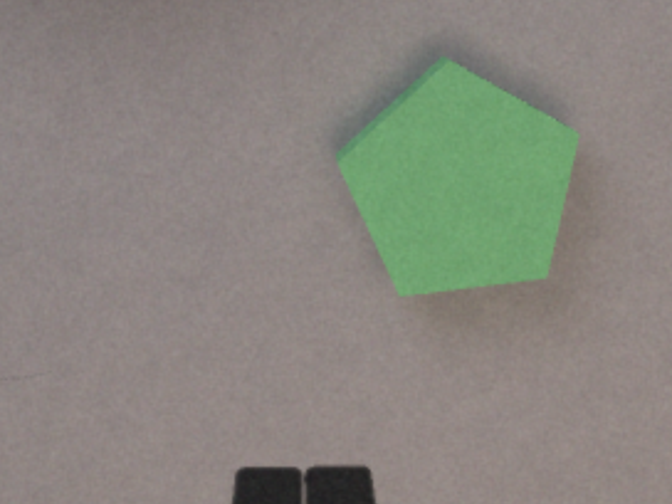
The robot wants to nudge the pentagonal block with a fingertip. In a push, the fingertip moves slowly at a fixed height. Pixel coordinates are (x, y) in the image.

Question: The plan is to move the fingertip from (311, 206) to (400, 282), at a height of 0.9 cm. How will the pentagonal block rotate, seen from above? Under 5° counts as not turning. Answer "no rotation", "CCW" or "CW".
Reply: CCW
